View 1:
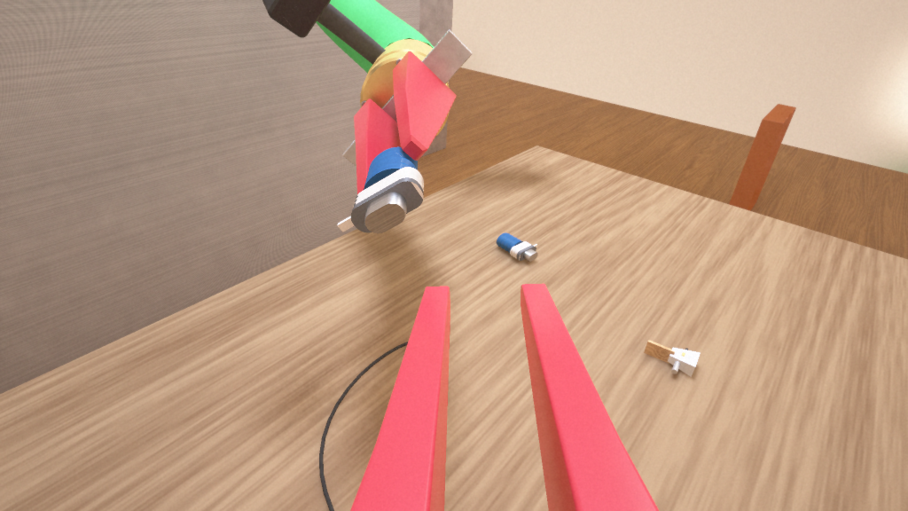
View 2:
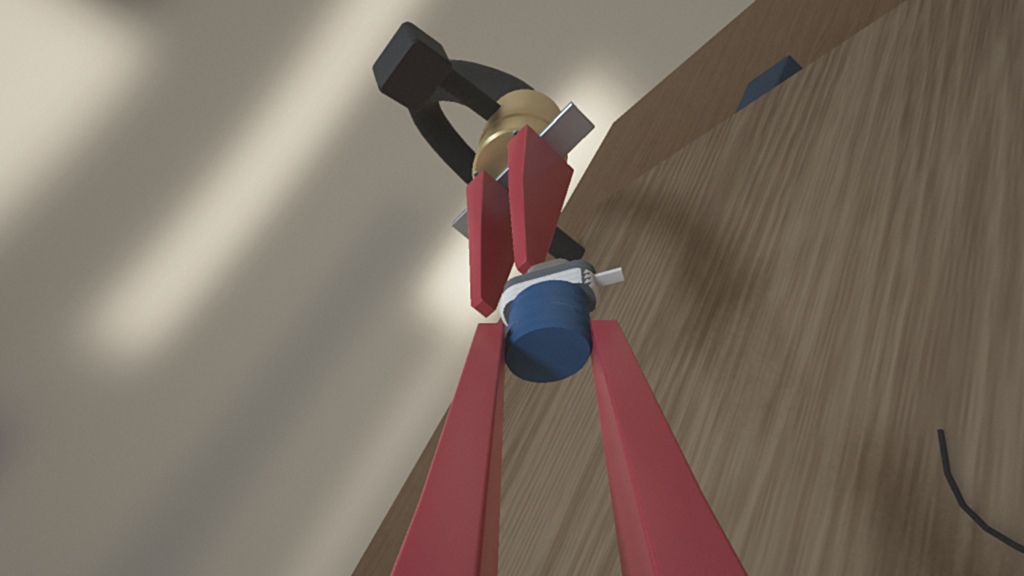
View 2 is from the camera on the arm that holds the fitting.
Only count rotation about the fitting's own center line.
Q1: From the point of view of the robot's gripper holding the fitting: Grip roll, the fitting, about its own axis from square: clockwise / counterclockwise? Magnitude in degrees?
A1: 16 degrees counterclockwise
